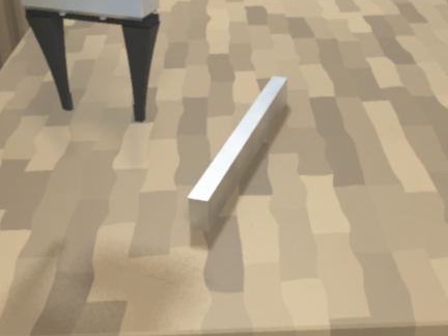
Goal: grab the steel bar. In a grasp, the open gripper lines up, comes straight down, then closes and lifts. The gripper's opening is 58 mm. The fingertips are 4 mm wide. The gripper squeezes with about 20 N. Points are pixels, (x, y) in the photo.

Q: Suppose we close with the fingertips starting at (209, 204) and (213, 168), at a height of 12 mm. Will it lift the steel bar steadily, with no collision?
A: No.
